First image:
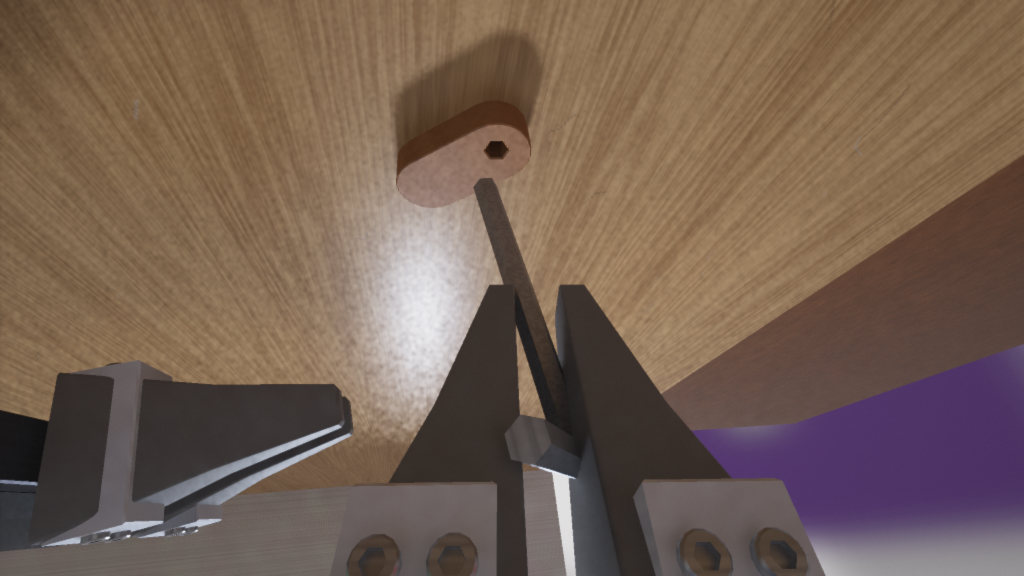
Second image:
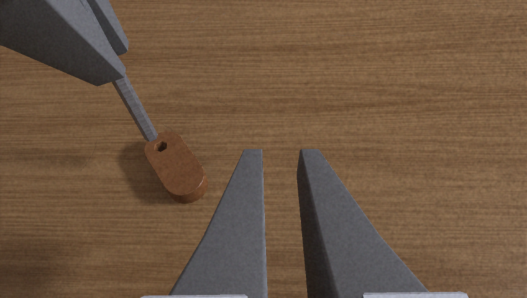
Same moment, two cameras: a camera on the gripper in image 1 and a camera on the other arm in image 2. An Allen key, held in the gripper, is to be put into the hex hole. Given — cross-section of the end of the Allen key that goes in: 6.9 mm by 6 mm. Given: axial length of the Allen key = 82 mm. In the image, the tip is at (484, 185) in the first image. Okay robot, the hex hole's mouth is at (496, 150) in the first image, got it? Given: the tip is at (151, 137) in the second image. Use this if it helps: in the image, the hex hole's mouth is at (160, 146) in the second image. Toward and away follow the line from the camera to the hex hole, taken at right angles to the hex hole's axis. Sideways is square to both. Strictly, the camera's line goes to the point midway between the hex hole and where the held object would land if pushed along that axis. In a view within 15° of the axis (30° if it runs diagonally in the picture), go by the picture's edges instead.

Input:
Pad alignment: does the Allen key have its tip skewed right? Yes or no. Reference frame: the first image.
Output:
no
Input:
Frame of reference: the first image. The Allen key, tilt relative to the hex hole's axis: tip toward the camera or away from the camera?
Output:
away
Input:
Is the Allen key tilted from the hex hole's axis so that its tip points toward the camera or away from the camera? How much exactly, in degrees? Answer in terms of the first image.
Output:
away, 3.3°
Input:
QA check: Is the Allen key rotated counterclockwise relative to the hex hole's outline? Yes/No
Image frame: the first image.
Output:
No
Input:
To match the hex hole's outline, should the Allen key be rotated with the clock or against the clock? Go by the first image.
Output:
against
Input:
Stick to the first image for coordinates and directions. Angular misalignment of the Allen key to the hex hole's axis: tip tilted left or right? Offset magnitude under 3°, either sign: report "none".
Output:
left
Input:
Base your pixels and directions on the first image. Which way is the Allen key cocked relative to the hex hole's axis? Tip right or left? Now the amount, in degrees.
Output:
left, 9.3°
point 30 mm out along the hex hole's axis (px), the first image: (505, 226)
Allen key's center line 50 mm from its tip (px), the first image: (534, 332)
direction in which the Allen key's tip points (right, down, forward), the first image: [-0.26, -0.79, 0.55]
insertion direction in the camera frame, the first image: [-0.10, -0.85, 0.51]
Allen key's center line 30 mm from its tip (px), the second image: (126, 91)
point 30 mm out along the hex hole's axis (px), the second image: (141, 111)
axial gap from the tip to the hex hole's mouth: 14.2 mm
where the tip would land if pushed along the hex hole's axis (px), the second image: (160, 153)
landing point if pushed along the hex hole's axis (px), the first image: (481, 151)
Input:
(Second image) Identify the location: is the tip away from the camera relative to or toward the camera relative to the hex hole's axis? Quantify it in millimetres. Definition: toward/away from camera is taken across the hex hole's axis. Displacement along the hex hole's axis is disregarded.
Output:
toward, 4.3 mm
